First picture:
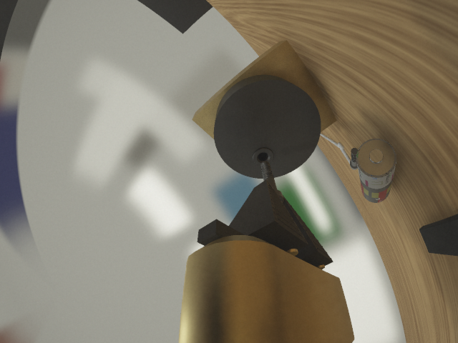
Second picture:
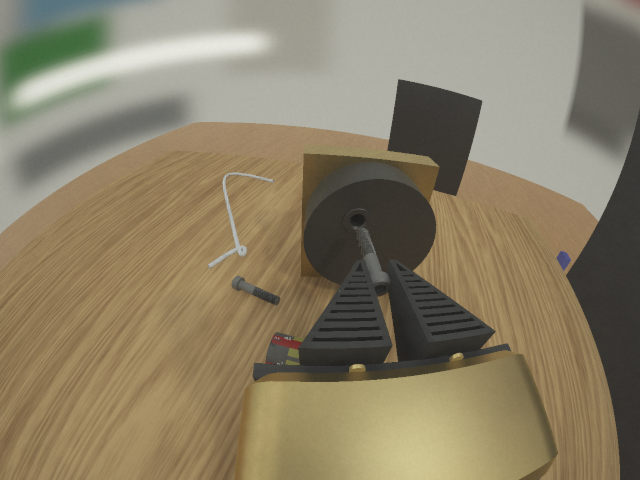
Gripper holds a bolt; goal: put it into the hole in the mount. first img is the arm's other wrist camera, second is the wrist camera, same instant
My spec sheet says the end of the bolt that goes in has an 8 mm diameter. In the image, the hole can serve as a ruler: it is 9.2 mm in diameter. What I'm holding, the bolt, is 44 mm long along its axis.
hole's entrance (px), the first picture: (263, 157)
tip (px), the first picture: (265, 165)
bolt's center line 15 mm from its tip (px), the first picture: (267, 175)
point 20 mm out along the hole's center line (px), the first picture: (267, 171)
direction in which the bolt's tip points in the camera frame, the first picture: [0.02, -0.57, 0.82]
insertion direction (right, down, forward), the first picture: [-0.01, -0.61, 0.79]
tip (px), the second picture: (362, 233)
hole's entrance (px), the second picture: (358, 221)
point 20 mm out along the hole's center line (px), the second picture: (362, 241)
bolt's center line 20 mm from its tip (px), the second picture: (369, 255)
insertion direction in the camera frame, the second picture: [-0.01, -0.61, 0.79]
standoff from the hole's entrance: 12 mm
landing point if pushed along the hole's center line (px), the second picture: (359, 221)
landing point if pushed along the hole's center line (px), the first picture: (262, 157)
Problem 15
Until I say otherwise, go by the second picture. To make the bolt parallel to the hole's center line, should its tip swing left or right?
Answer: right
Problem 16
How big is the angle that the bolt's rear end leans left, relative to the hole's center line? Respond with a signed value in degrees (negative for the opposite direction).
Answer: -2.7
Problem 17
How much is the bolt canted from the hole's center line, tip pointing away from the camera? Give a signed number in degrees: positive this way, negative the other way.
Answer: -1.5
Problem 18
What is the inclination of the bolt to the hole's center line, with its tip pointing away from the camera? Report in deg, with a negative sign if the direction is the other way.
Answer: -1.5
